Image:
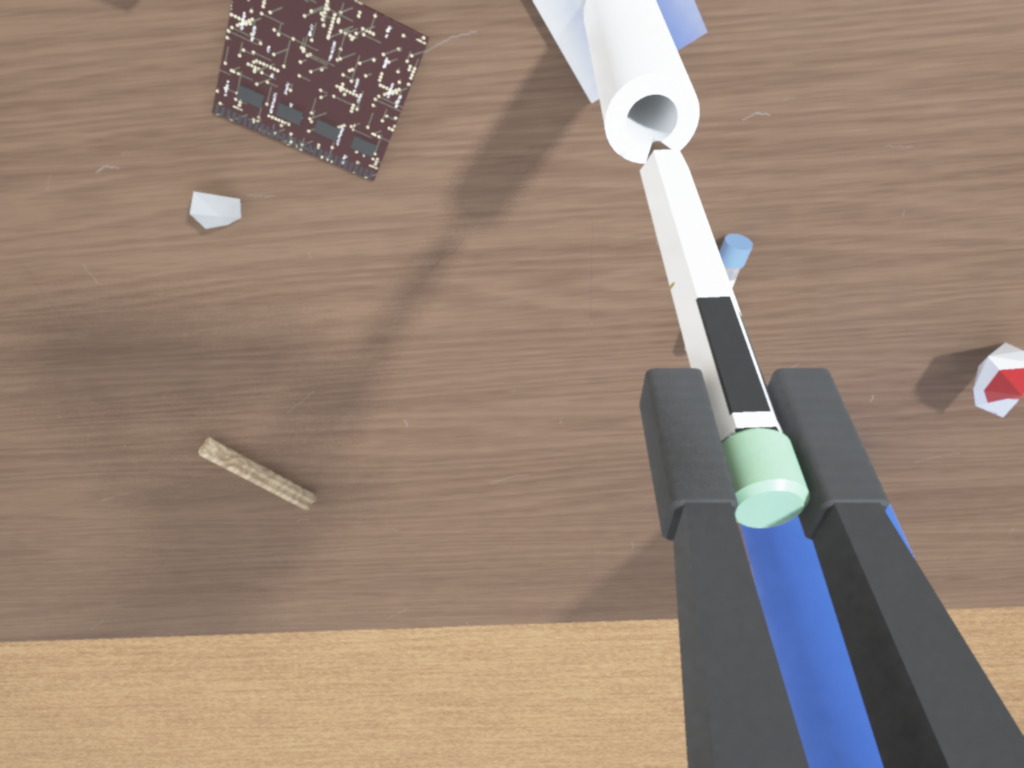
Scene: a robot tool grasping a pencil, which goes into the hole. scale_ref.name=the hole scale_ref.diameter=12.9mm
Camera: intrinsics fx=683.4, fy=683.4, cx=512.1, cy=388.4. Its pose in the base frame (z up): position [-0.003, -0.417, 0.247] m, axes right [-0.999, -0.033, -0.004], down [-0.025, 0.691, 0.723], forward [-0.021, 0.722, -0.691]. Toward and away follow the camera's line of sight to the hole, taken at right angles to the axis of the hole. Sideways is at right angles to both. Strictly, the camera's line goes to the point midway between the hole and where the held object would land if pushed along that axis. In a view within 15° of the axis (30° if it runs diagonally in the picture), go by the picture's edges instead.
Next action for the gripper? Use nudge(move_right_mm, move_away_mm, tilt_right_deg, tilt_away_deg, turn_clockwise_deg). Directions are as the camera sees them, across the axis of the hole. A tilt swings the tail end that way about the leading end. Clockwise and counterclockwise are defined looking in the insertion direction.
nudge(0.7, -0.3, 0, 0, 0)
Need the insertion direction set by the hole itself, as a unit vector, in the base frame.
[0.00, 0.00, -1.00]
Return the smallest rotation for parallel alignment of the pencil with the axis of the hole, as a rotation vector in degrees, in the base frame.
[0, 0, 0]
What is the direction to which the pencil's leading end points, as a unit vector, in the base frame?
[0.00, 0.00, -1.00]
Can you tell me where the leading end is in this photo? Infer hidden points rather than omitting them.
(654, 139)
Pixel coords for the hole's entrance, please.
(651, 120)
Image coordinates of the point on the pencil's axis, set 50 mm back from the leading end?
(693, 265)
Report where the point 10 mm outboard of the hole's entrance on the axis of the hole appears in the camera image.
(657, 139)
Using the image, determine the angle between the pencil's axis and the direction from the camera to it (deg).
28°
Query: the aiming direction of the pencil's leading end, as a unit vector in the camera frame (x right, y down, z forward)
[0.00, -0.72, 0.69]
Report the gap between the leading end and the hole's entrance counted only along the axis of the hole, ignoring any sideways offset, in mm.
9 mm
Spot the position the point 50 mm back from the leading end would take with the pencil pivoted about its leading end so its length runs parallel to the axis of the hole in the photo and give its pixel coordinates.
(692, 266)
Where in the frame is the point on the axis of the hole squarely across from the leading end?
(657, 137)
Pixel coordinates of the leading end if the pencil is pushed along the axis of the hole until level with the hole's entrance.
(649, 122)
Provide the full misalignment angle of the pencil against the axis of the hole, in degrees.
0°
